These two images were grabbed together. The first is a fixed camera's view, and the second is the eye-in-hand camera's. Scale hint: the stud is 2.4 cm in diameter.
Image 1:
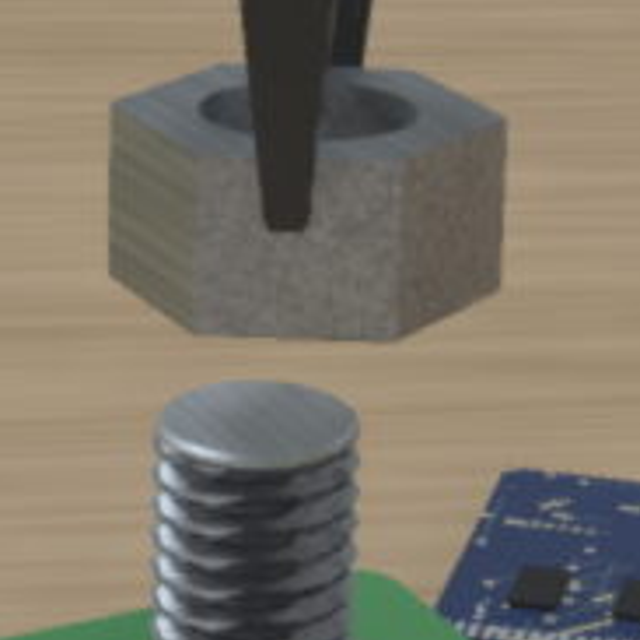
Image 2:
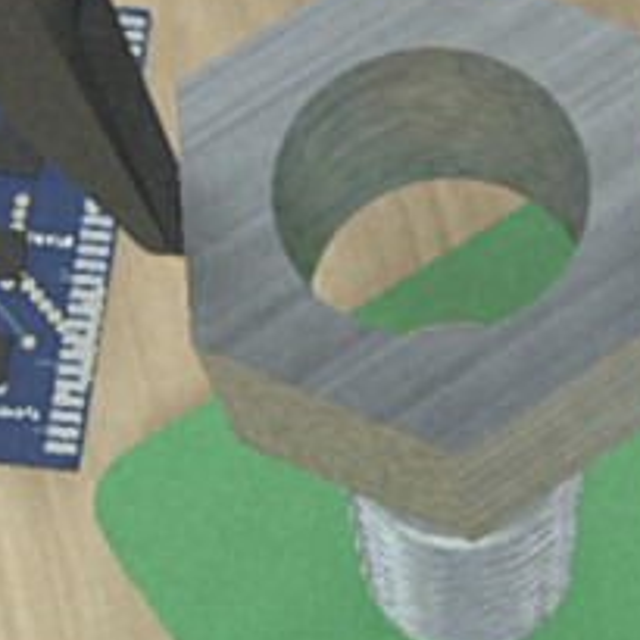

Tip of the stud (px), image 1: (257, 416)
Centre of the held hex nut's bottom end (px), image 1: (304, 284)
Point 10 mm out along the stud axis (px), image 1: (259, 334)
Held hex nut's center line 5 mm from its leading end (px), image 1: (305, 242)
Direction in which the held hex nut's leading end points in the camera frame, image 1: [-0.05, 0.97, 0.25]
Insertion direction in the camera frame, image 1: [-0.05, 0.95, 0.30]
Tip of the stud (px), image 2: (460, 431)
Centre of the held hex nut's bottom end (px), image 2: (451, 306)
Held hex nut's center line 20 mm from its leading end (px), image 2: (431, 191)
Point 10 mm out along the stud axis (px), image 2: (458, 388)
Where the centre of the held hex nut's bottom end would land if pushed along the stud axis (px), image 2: (455, 382)
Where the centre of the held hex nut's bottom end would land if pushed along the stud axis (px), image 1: (301, 418)
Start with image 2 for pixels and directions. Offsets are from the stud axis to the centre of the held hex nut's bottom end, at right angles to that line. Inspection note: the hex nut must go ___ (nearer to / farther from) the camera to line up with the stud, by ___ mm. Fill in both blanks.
Nearer to, 5.0 mm
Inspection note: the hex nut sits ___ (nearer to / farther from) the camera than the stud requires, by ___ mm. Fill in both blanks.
Farther from, 5.0 mm
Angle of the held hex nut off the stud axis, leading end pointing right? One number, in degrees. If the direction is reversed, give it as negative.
3
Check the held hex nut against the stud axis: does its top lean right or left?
Left
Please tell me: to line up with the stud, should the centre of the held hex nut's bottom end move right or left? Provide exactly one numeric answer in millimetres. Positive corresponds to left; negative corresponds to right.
-0.3
